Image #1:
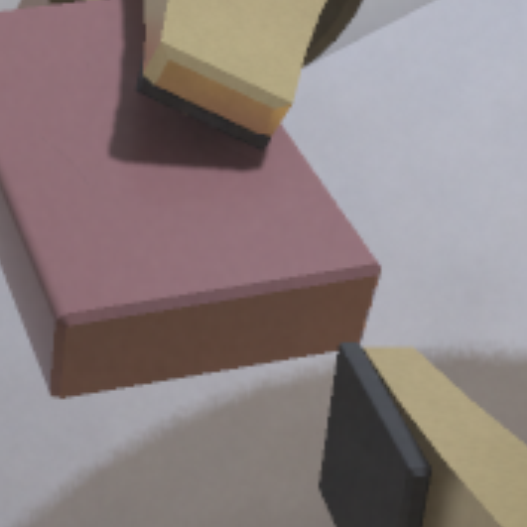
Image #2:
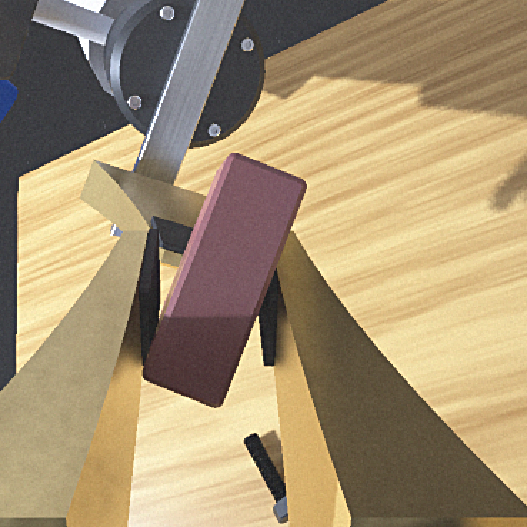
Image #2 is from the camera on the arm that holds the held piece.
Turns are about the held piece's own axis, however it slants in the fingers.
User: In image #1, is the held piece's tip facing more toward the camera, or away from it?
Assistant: Toward
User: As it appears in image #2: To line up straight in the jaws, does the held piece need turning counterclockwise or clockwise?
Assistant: Counterclockwise
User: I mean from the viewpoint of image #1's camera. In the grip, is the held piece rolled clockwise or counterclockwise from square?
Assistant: Counterclockwise
